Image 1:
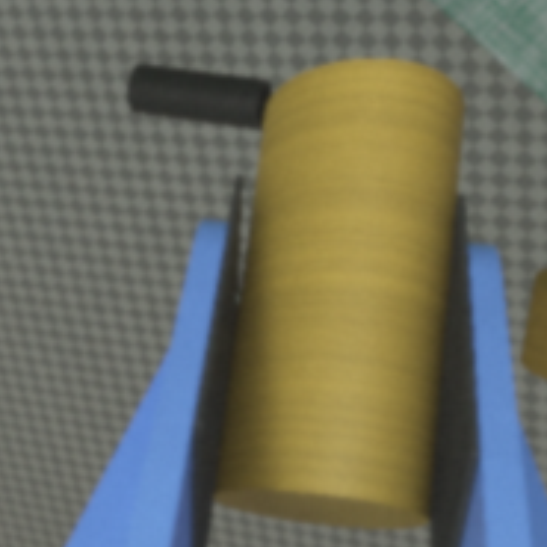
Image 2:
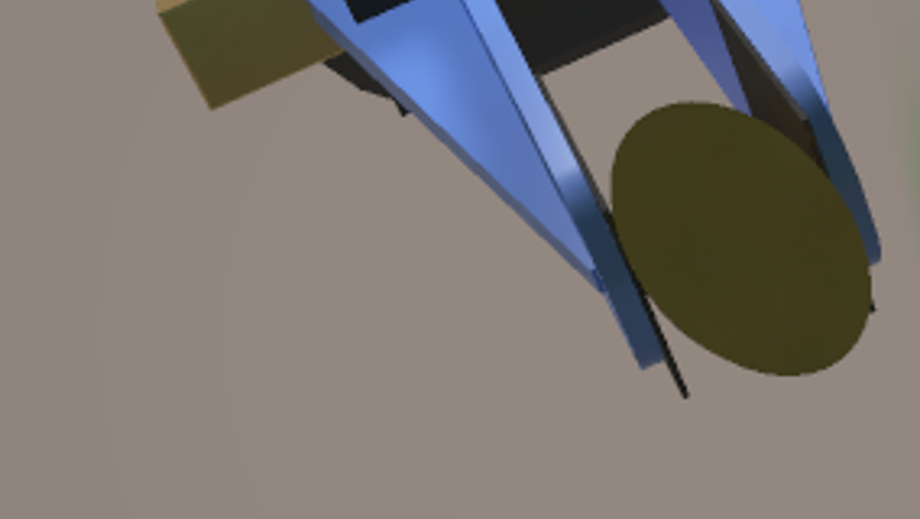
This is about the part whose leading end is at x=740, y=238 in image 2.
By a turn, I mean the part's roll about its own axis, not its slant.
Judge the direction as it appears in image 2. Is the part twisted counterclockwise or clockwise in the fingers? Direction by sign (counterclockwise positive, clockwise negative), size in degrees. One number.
+16.7
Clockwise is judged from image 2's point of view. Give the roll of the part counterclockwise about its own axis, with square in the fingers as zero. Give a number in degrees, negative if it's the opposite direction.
+16.7
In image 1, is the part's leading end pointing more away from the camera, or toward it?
away
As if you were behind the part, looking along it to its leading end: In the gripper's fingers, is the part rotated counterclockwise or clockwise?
clockwise
